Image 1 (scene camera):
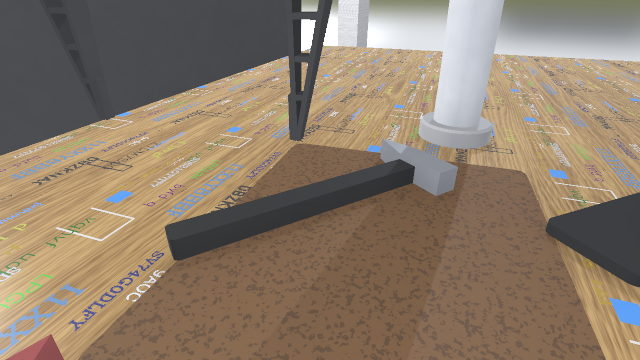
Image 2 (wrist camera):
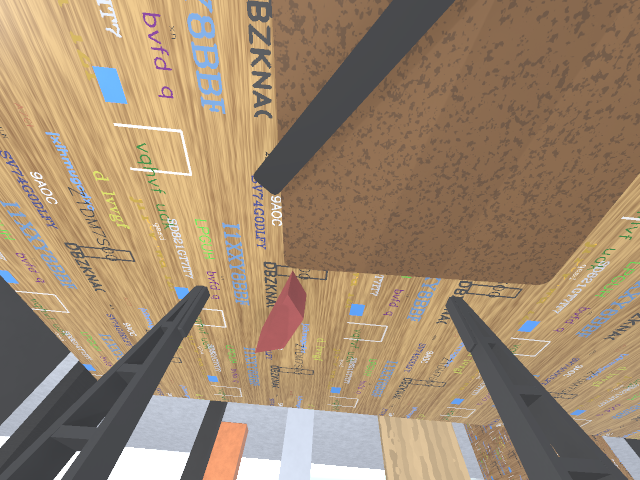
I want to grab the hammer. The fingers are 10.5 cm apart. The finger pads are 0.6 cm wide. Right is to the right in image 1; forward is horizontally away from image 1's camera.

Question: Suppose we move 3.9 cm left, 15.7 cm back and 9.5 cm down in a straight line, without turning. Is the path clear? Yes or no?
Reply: No
